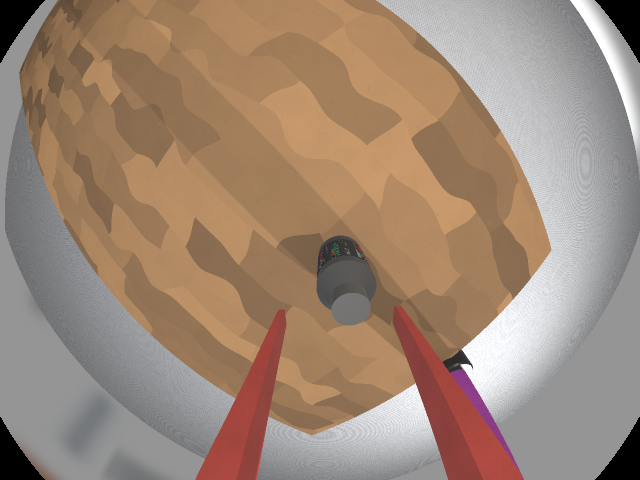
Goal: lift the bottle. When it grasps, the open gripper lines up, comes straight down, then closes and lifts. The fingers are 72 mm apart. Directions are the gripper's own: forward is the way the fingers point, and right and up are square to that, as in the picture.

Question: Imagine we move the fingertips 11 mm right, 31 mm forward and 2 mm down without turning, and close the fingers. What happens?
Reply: It's held firmly, and lifts cleanly.

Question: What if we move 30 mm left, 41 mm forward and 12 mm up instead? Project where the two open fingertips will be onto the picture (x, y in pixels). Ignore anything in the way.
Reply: (256, 275) and (345, 274)

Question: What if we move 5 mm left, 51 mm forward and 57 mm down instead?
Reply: (293, 333) and (367, 332)
